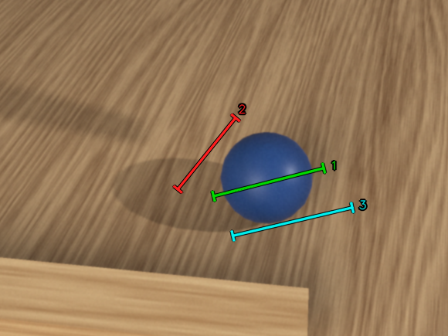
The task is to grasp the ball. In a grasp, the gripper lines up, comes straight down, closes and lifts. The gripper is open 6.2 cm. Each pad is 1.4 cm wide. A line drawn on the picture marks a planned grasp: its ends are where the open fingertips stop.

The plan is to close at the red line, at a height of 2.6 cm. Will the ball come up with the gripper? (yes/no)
no
